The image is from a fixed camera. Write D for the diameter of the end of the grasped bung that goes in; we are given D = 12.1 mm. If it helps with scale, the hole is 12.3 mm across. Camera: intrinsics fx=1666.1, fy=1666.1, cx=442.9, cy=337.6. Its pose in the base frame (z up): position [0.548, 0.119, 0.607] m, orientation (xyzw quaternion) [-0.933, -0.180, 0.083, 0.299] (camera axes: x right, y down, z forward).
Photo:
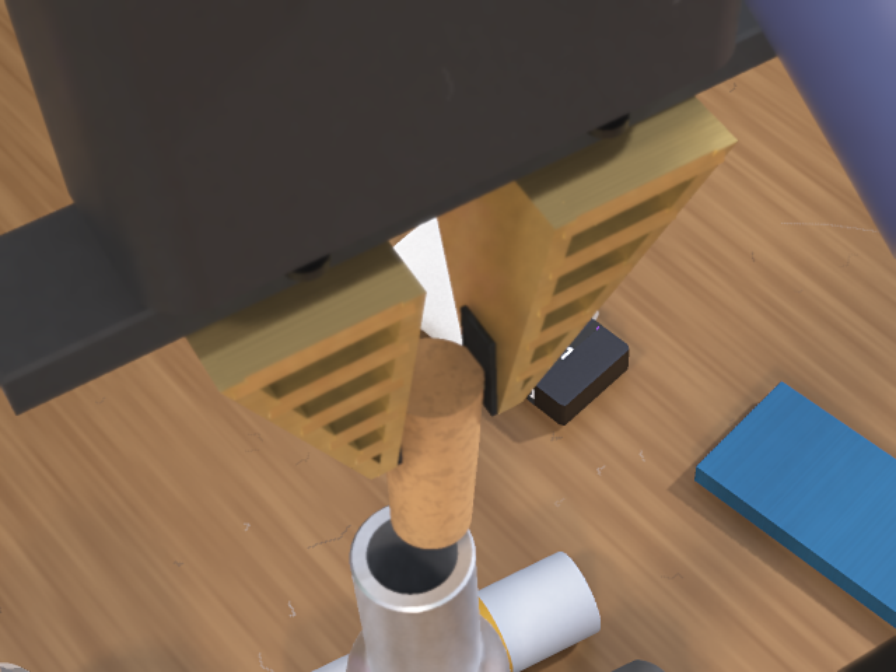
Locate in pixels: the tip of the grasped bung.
[431, 515]
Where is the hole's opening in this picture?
[412, 553]
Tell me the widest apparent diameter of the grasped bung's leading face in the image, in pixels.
81 px
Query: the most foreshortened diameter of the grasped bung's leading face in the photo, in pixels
66 px
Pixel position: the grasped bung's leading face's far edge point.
[426, 482]
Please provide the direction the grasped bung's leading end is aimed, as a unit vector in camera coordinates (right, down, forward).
[-0.01, 0.66, 0.75]
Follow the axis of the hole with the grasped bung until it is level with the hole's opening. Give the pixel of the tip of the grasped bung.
[431, 517]
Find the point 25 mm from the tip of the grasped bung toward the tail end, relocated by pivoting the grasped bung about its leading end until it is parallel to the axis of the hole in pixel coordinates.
[420, 412]
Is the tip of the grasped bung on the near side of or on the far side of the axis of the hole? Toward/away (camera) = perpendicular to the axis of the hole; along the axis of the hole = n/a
far side
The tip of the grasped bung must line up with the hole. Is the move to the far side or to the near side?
near side
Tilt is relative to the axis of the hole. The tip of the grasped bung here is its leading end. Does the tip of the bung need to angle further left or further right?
Further right
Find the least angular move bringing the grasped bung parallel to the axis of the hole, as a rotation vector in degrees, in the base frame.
[6, -1, 0]
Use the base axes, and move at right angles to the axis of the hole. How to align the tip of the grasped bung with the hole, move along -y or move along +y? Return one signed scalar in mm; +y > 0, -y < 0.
-5.9
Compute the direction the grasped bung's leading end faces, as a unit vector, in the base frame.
[-0.01, -0.11, -0.99]
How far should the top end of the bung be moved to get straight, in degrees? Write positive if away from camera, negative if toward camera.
-5°
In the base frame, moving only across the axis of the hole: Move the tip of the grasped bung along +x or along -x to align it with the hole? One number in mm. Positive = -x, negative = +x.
+0.3
